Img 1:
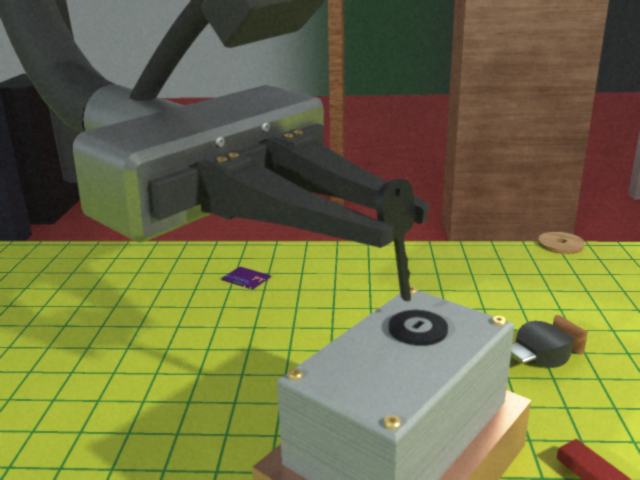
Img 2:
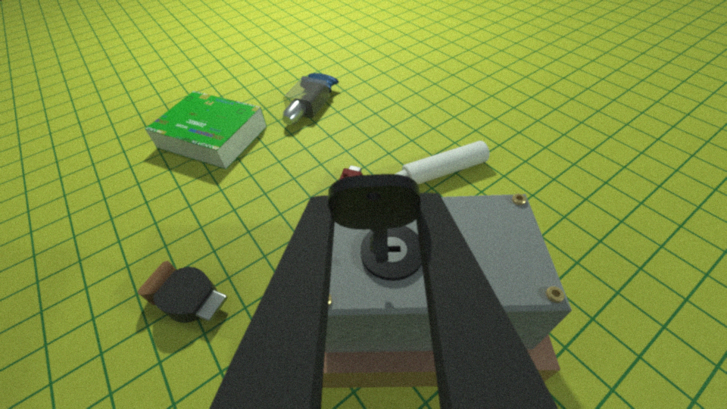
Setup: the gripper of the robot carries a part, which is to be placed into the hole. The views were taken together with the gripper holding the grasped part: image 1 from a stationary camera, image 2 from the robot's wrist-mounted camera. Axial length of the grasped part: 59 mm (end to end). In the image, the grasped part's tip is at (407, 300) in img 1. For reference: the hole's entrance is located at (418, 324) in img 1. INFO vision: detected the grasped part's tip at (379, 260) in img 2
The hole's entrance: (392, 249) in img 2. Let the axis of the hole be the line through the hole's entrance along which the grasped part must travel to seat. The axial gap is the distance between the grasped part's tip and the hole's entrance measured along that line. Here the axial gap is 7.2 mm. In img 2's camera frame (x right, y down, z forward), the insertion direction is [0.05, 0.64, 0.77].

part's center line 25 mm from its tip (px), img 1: (401, 251)
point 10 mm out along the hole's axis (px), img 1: (419, 306)
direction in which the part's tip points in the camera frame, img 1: [0.15, 0.95, 0.28]
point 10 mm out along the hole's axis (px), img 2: (392, 236)
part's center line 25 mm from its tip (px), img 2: (377, 234)
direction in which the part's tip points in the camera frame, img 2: [0.07, 0.49, 0.87]
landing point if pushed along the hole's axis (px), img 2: (380, 269)
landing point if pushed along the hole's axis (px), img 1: (407, 313)
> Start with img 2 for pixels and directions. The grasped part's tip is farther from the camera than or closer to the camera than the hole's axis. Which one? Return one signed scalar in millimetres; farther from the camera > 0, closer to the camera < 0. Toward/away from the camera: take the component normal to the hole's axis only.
-9.9
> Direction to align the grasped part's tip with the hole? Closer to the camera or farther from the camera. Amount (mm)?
9.9 mm farther
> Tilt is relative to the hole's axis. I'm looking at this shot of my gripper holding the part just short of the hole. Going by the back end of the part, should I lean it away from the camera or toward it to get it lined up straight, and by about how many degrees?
Away from the camera, 10.8°
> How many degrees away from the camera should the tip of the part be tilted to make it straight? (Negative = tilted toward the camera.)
-10.8°
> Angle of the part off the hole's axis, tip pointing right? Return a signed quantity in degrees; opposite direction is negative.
0.9
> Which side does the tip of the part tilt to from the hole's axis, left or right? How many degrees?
0.9 degrees right
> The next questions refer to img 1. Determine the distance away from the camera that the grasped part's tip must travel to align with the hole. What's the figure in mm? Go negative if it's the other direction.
-9.7
